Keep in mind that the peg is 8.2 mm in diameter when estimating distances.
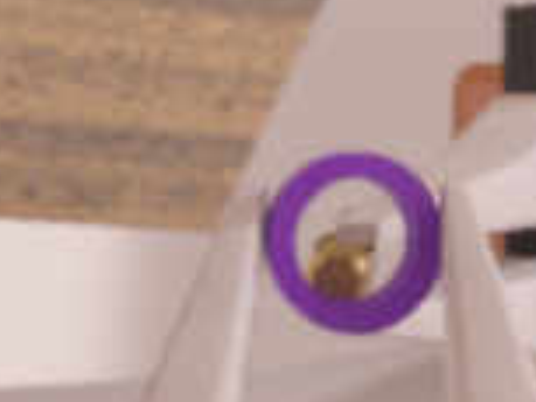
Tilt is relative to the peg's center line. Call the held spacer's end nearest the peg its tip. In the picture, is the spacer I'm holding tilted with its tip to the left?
Yes
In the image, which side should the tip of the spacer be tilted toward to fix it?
Right
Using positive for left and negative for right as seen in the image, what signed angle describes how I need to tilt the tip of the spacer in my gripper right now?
-12°
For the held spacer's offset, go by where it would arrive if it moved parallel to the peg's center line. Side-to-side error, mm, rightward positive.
1 mm
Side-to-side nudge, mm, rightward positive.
-1 mm
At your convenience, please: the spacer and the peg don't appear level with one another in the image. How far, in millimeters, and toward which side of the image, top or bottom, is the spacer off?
Toward the top, 5 mm
